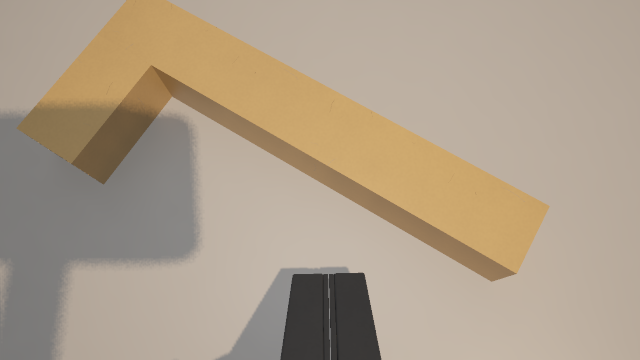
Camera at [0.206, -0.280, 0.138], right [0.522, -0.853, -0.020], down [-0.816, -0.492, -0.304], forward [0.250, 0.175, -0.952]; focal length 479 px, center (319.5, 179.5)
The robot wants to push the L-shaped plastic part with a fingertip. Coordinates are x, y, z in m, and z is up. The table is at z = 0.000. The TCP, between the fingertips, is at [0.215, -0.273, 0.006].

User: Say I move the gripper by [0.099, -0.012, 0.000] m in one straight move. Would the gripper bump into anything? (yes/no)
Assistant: yes

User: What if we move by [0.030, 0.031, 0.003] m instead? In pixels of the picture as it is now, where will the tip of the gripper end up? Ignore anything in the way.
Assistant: [292, 140]
